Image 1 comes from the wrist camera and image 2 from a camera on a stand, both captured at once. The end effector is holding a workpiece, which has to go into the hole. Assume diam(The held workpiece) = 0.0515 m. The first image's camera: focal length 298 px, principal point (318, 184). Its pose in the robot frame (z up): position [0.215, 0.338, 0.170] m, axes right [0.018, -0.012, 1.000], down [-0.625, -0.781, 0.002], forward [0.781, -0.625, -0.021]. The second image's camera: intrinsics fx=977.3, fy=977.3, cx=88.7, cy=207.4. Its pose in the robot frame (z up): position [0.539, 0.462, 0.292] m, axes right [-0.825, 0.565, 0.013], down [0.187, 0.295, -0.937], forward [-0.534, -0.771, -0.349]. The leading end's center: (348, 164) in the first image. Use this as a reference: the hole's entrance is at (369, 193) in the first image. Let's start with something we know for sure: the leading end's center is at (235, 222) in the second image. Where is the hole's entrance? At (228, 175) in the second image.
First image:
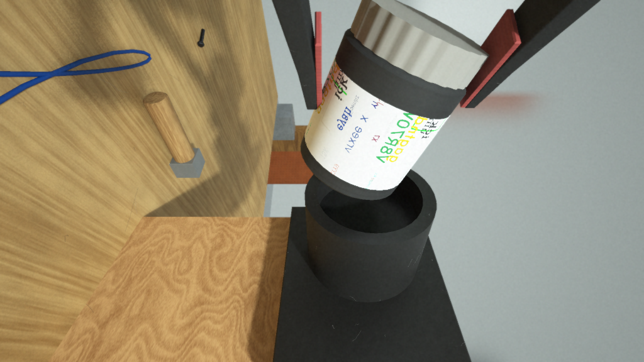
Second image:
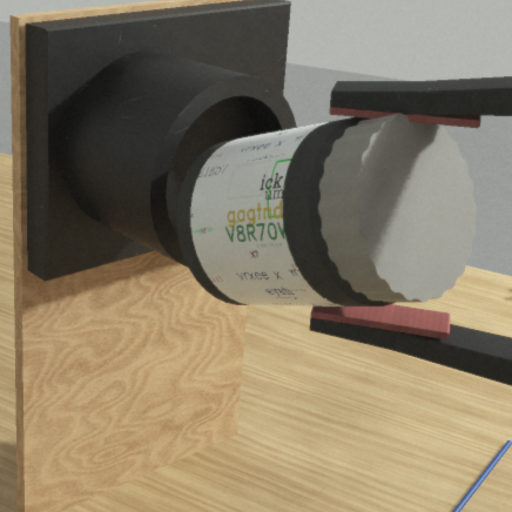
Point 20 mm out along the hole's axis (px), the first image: (373, 161)
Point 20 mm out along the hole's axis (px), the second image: (273, 192)
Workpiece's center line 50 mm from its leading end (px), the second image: (362, 211)
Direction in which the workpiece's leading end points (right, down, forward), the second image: [-0.57, 0.07, 0.82]
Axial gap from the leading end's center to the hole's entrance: 13 mm
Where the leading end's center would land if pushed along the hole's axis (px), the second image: (208, 211)
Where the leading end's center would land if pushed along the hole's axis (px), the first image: (346, 183)
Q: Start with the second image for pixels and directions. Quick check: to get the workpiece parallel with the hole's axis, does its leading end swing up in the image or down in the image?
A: Up
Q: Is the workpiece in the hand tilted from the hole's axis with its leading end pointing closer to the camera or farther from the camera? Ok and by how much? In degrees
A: Farther, 8.7 degrees
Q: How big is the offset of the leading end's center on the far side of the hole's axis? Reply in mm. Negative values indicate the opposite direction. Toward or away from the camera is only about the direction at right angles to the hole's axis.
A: -2
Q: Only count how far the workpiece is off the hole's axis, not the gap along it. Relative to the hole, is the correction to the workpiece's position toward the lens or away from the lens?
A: Away from the lens
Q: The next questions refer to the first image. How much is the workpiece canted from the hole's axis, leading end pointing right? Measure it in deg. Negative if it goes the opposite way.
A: -21.2
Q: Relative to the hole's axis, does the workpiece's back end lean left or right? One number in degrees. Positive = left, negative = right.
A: -21.2
